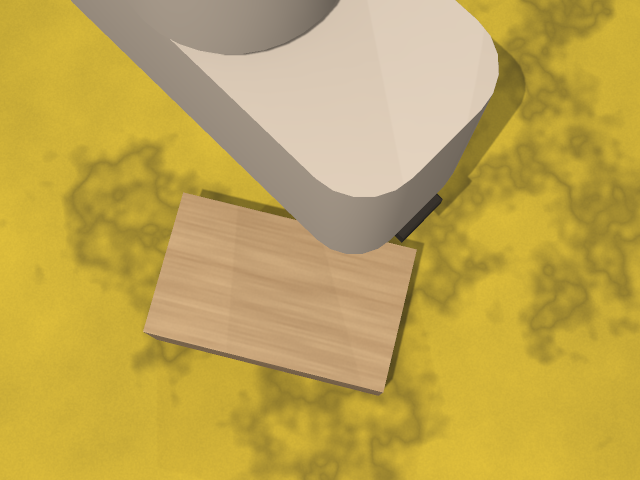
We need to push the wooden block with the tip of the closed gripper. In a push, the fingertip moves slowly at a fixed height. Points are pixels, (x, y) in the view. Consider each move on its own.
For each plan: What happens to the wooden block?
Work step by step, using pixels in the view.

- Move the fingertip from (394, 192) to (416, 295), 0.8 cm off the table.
Center of mass: (282, 296)
Looking along the push, its line passes 4.7 cm left of the center of mass.
Pushing on the left turns it clockwise.
Answer: It slides, and turns clockwise by about 15° (seen from above).

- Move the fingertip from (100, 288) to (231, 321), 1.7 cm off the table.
Center of mass: (282, 296)
Looking along the push, its line passes 1.3 cm right of the center of mass.
Pushing on the right turns it counterclockwise.
Answer: It slides, and turns counterclockwise by about 20° (seen from above).

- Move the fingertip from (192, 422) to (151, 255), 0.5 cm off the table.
Center of mass: (282, 296)
Looking along the push, its line passes 4.2 cm left of the center of mass.
Pushing on the left turns it clockwise.
Answer: It slides, and turns clockwise by about 30° (seen from above).

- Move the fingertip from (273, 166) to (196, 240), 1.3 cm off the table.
Center of mass: (282, 296)
Looking along the push, its line passes 3.6 cm right of the center of mass.
Pushing on the right turns it counterclockwise.
Answer: It slides, and turns counterclockwise by about 25° (seen from above).

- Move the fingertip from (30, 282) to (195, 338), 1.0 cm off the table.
Center of mass: (282, 296)
Looking along the push, its line passes 2.4 cm right of the center of mass.
Pushing on the right turns it counterclockwise.
Answer: It slides, and turns counterclockwise by about 20° (seen from above).
